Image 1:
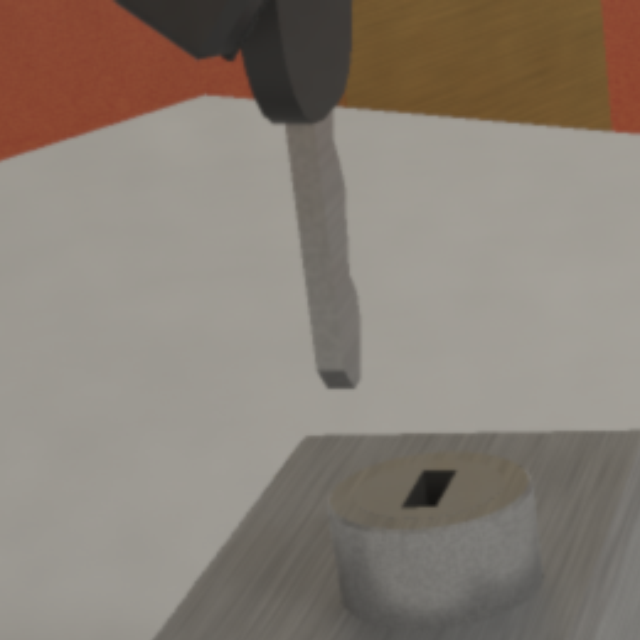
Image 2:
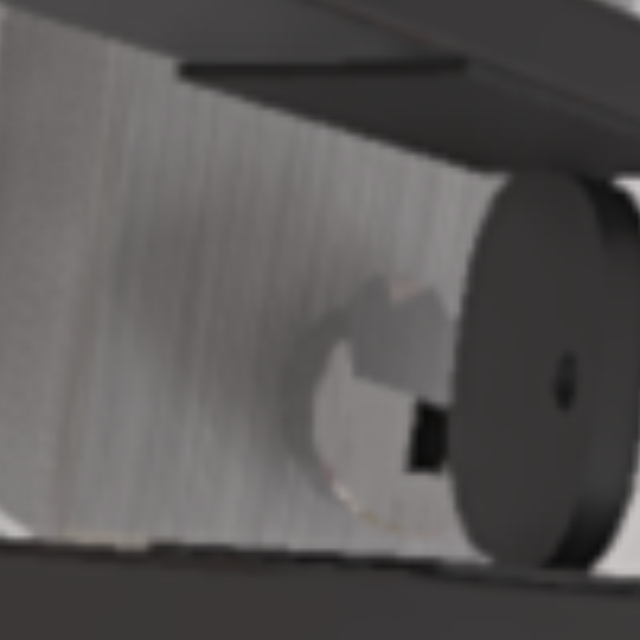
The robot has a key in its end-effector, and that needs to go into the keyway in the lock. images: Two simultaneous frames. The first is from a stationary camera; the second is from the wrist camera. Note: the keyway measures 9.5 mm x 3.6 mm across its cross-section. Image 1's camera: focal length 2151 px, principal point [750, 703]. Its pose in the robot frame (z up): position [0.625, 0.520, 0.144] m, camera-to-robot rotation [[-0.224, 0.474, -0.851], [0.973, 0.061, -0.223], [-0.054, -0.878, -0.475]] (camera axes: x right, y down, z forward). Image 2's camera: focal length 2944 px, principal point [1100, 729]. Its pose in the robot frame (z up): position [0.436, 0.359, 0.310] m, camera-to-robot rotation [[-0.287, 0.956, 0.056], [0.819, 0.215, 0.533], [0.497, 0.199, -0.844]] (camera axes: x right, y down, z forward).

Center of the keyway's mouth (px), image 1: [429, 488]
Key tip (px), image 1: [344, 384]
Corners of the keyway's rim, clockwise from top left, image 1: [423, 470], [457, 470], [436, 507], [400, 508]
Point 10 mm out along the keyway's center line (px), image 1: [416, 393]
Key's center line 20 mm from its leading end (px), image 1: [319, 187]
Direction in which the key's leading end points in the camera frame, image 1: [0.03, 0.88, 0.48]
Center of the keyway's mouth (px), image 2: [432, 419]
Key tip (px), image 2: [364, 320]
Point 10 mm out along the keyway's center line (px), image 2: [469, 432]
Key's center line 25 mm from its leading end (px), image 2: [469, 350]
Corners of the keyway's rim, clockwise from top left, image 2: [420, 361], [460, 367], [444, 476], [404, 471]
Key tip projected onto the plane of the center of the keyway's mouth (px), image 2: [336, 312]
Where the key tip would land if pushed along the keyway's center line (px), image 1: [355, 460]
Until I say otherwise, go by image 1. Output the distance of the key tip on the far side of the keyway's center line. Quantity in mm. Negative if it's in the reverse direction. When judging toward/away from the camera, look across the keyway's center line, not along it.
+10
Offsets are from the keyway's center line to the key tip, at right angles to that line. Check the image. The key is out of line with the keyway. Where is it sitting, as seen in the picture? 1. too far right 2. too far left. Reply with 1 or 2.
2
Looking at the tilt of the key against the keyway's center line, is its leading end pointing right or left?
Left
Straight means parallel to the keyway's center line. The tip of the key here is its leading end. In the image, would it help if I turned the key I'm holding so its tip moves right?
Yes
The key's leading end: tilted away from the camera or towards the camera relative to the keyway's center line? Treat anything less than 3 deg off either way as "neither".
neither
